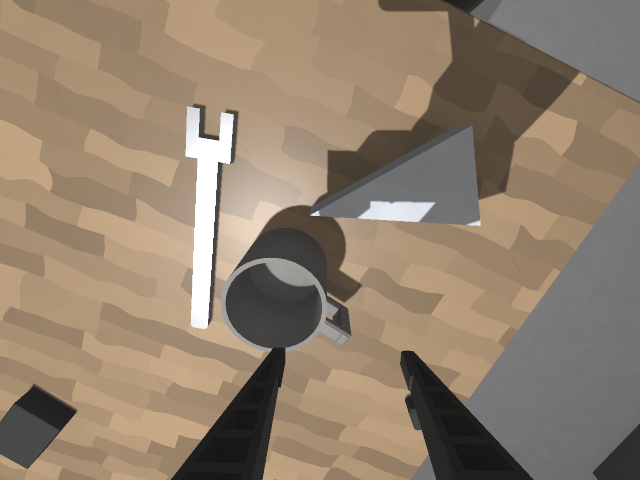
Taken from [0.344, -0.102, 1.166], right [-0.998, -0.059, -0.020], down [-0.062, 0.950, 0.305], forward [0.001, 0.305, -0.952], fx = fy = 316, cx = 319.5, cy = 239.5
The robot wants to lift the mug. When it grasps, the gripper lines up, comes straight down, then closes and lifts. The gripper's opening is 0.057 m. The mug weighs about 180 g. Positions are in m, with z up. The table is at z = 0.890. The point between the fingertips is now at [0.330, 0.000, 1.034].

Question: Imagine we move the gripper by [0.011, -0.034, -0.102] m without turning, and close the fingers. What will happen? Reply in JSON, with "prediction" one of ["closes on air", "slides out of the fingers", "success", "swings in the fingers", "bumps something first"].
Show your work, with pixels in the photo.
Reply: Open fingertips: [288, 230] and [362, 231]
Their height above the table: 0.042 m
Way in: clear.
Between the pads: nothing. They close 0.006 m to the side of it.
Answer: {"prediction": "closes on air"}

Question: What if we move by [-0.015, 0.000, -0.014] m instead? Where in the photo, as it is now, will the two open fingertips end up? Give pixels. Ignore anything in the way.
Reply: [316, 339] and [423, 342]

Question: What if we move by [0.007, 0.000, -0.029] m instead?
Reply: [280, 321] and [377, 323]

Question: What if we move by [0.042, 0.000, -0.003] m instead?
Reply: [204, 345] and [316, 348]
